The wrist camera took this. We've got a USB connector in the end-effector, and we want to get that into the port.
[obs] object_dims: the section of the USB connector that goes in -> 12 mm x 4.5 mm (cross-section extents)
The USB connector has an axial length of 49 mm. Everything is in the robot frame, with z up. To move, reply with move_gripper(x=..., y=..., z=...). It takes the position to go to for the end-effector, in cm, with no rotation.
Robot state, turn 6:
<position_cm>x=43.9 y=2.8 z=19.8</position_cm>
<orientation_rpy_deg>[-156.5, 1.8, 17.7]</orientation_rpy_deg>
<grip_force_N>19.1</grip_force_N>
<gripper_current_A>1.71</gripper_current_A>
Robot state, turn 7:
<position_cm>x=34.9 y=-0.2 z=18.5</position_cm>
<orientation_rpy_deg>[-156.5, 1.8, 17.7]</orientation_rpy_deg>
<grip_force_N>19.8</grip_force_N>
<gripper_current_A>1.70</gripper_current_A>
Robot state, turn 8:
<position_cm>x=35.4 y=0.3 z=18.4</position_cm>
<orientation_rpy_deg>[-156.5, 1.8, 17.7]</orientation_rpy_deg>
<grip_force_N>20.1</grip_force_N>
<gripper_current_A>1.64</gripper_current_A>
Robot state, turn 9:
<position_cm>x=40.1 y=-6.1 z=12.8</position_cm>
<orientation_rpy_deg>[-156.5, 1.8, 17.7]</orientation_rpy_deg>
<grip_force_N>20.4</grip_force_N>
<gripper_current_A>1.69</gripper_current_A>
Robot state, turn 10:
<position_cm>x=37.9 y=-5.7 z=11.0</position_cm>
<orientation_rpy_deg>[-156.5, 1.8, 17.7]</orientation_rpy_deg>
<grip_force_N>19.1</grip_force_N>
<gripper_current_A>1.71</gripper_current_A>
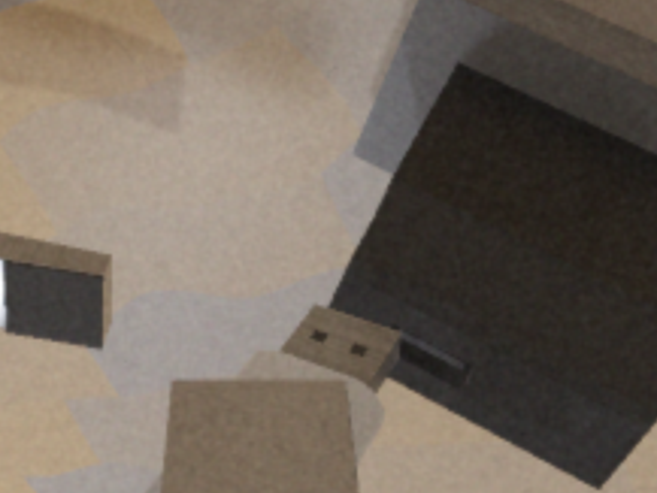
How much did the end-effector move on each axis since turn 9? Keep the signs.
x=-2.2 y=0.4 z=-1.8

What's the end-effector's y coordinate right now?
-5.7
